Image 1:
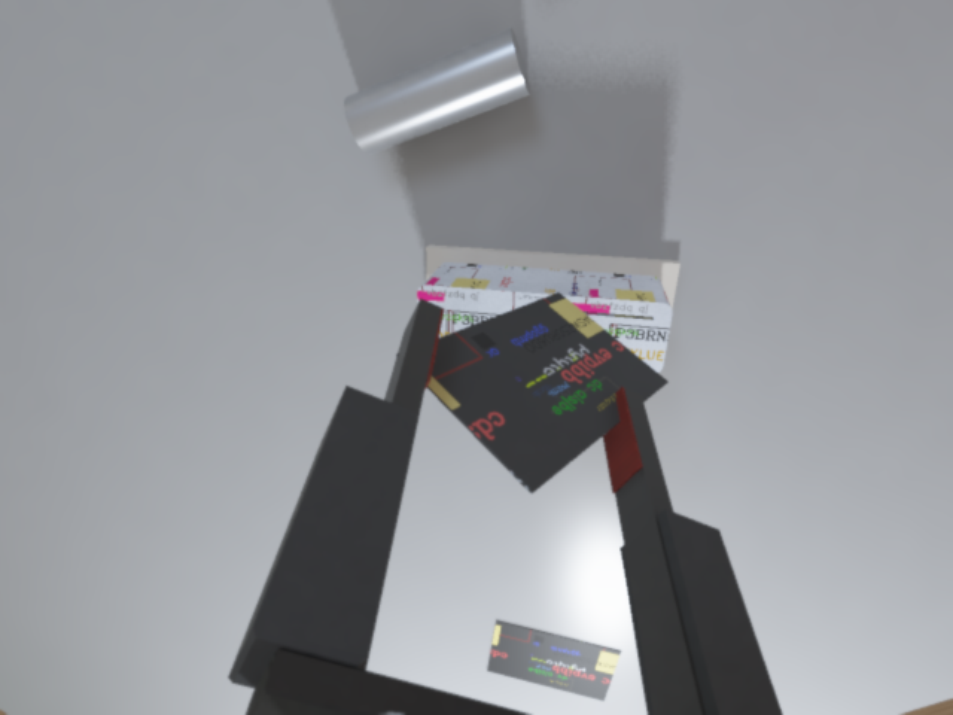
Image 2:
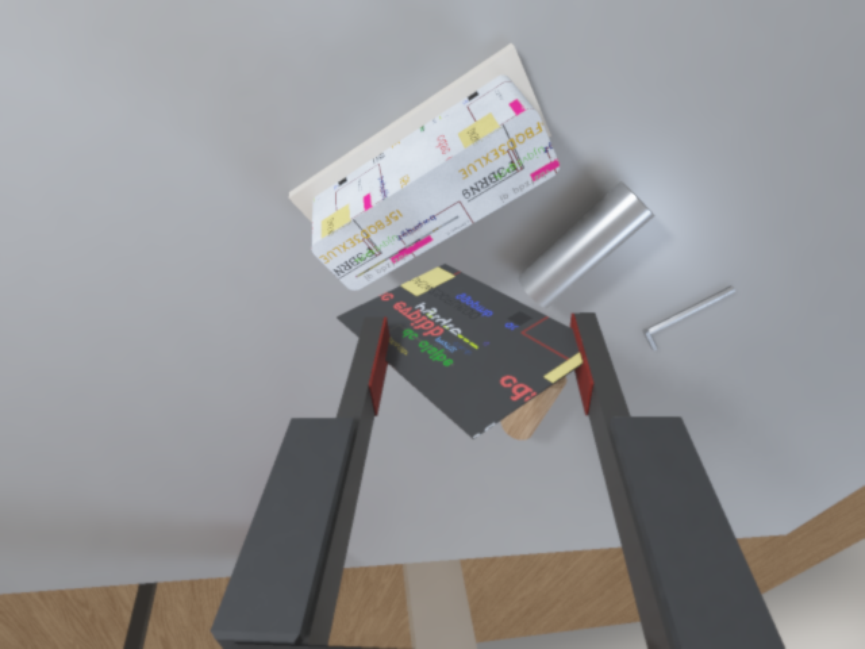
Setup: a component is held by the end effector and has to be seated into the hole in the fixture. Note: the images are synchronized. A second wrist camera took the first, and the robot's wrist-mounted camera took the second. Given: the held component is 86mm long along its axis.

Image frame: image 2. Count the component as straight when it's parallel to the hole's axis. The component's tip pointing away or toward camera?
away
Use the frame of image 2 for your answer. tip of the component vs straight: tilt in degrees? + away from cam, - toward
+12°
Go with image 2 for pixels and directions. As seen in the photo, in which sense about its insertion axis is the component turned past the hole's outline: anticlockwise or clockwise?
clockwise
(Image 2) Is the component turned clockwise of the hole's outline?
Yes.
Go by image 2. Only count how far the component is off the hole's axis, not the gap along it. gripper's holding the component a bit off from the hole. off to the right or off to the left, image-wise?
to the left
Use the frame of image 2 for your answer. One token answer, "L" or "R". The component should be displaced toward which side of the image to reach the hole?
R
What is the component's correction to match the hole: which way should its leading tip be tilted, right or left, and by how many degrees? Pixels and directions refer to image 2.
Right, 27 degrees
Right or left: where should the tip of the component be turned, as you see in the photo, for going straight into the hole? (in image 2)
right
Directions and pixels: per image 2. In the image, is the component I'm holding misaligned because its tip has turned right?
No
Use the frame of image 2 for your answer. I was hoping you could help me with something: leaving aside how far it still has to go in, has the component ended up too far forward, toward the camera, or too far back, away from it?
back
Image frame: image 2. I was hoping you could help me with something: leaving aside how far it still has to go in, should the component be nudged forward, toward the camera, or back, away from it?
forward
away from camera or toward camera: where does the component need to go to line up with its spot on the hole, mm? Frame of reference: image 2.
toward camera, 3.6 mm
